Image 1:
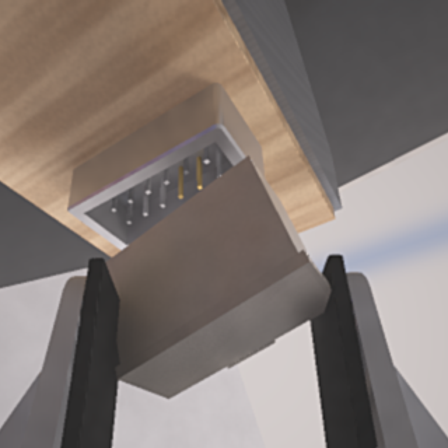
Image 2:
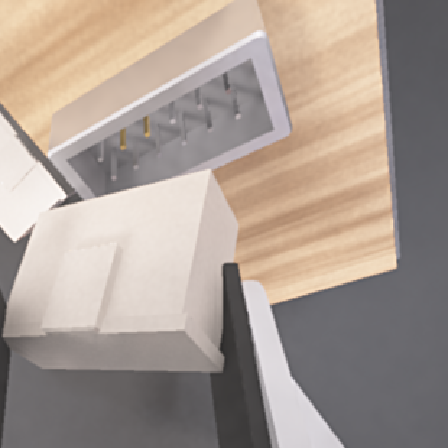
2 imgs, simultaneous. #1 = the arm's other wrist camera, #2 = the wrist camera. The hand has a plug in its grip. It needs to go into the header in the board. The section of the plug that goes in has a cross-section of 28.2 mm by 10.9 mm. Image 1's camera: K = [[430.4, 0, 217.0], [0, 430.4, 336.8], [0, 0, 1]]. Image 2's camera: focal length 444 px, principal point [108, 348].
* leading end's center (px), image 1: [191, 231]
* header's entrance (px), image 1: [164, 201]
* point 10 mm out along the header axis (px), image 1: [163, 246]
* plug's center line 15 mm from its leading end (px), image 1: [214, 301]
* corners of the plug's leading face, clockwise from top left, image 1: [103, 262], [247, 153], [280, 199], [147, 290]
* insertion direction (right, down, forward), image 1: [-0.03, -0.90, 0.43]
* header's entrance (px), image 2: [166, 145]
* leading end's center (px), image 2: [133, 216]
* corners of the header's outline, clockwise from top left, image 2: [65, 160], [251, 57], [274, 129], [105, 208]
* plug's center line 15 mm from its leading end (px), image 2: [109, 306]
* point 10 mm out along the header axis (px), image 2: [170, 192]
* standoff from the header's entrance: 10.4 mm
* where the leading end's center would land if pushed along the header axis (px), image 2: [132, 168]
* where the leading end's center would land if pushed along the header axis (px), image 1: [190, 182]

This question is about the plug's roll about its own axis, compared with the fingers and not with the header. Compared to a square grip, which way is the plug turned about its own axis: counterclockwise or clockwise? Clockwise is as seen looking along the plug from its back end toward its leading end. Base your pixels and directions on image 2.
counterclockwise

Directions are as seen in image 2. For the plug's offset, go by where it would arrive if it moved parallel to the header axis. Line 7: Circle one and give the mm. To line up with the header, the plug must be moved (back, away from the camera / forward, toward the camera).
Forward, toward the camera, 3.6 mm

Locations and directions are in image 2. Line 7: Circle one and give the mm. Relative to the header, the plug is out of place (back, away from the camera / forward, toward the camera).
Back, away from the camera, 3.6 mm

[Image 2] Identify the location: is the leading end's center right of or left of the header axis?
left

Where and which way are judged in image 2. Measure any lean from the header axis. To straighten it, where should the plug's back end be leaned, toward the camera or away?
It should be leaned toward the camera.

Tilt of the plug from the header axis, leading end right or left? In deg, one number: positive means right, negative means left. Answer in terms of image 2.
14

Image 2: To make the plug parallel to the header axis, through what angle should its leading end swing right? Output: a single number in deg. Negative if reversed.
-14

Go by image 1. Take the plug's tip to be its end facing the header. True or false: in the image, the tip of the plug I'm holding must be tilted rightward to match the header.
True
